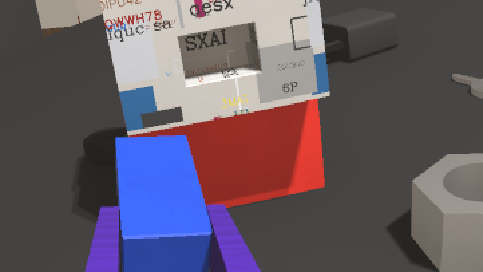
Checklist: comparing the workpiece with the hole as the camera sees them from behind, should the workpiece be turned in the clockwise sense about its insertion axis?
No
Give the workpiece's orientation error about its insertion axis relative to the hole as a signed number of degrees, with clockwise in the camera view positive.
10°
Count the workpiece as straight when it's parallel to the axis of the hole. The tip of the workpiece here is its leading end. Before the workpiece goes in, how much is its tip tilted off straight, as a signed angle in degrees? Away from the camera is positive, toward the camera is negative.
-9°
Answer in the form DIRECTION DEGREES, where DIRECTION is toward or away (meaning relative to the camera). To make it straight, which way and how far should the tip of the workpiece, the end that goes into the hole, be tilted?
away 9
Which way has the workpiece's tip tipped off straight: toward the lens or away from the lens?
Toward the lens, by 9°.
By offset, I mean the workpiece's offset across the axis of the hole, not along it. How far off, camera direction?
21 mm too far from the camera.
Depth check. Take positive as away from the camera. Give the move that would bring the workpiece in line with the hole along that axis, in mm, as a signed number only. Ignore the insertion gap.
-21
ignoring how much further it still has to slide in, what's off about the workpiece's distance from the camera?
it's too far
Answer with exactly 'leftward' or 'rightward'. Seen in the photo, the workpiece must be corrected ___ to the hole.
rightward
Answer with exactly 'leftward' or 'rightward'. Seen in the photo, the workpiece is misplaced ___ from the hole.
leftward
